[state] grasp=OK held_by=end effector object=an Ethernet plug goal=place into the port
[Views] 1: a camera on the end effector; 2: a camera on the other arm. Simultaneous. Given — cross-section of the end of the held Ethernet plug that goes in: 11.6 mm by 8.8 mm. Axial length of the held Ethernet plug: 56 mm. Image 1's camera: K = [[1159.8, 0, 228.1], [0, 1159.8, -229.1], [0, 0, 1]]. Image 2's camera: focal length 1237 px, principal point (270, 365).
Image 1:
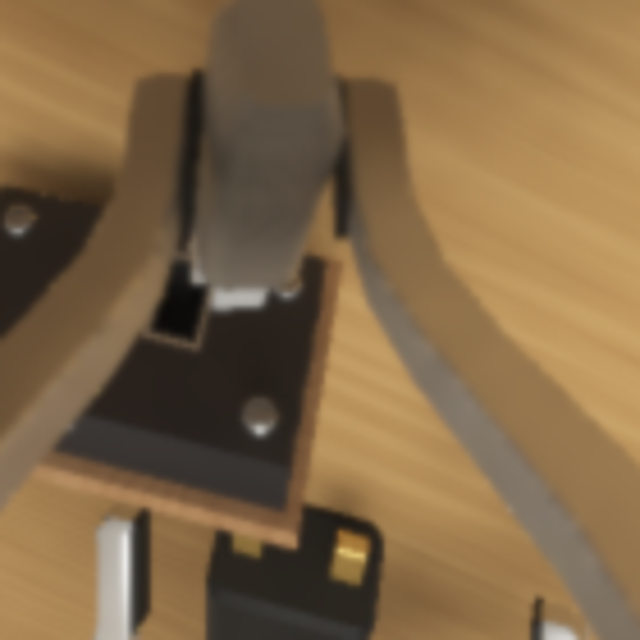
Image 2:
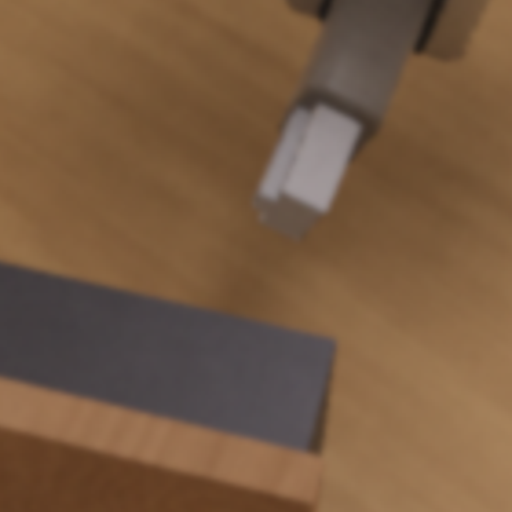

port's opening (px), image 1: (182, 298)
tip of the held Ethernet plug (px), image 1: (232, 262)
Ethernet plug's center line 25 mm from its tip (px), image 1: (251, 181)
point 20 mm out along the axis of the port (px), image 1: (180, 228)
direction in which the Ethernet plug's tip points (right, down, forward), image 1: [-0.08, 0.68, 0.73]
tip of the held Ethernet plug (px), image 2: (290, 217)
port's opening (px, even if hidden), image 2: (180, 375)
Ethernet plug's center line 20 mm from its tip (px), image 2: (338, 103)
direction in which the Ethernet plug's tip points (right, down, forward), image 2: [-0.35, 0.87, -0.35]
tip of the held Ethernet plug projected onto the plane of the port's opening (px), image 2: (243, 370)
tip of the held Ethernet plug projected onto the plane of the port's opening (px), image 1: (230, 349)

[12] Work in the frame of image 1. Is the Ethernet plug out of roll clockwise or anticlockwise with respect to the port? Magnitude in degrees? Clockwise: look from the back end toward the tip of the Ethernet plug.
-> 19° anticlockwise

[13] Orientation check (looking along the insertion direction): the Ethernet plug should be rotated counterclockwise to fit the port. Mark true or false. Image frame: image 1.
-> False

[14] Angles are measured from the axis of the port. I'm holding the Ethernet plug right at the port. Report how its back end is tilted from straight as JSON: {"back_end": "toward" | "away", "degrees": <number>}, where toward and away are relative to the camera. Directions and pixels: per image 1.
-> {"back_end": "toward", "degrees": 8}

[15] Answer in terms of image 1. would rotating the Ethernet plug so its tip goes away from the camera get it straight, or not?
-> no

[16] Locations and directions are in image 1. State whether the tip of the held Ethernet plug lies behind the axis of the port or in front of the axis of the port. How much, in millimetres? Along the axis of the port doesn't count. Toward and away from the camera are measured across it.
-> 7.6 mm in front

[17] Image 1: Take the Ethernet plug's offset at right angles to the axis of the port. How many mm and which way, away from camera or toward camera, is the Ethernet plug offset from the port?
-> 7.6 mm toward the camera.

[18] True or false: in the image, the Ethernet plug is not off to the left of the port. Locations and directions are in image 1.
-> True

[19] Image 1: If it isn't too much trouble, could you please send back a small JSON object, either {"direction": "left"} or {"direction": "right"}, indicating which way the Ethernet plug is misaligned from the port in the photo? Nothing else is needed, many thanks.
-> {"direction": "right"}

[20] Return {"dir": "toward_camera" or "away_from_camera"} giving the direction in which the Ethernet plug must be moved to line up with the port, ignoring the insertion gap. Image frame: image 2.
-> {"dir": "away_from_camera"}

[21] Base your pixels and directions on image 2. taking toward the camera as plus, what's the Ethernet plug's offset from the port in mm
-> +7.0 mm
